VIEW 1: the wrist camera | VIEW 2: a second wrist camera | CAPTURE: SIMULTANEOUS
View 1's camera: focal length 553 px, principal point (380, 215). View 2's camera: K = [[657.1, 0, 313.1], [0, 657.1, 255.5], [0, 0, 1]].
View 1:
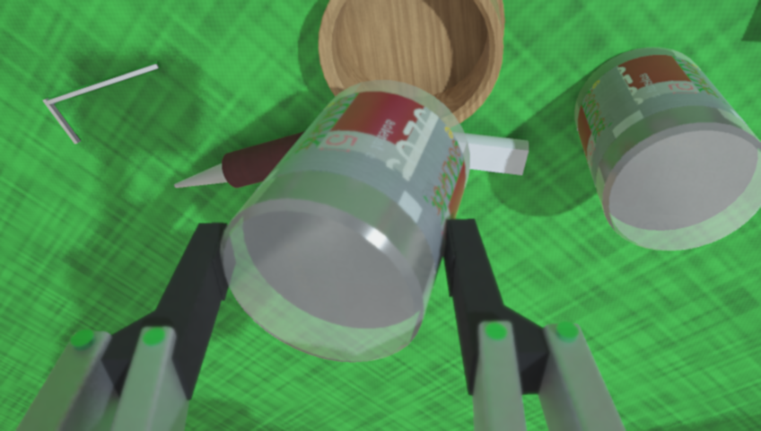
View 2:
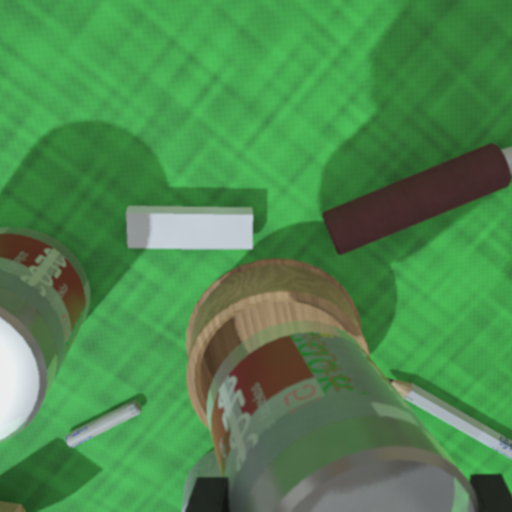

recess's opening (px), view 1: (408, 55)
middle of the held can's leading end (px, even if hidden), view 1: (392, 152)
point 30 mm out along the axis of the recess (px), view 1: (401, 86)
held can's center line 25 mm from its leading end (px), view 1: (371, 191)
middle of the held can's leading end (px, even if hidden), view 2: (292, 397)
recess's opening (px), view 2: (280, 376)
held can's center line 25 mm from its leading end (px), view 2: (313, 440)
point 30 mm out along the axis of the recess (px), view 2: (286, 418)
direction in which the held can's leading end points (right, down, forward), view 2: [-0.28, -0.31, 0.91]
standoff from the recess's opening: 45.5 mm
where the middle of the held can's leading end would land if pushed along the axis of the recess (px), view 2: (281, 335)
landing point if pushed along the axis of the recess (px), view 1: (404, 96)

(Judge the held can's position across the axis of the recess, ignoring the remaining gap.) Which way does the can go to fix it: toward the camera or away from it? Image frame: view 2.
Away from the camera, 17.8 mm.

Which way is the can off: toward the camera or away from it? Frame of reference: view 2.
Toward the camera, 17.8 mm.

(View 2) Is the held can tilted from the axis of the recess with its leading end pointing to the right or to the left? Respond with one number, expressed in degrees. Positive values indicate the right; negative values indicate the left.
-9

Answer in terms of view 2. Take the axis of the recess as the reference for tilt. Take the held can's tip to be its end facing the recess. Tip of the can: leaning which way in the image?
Left
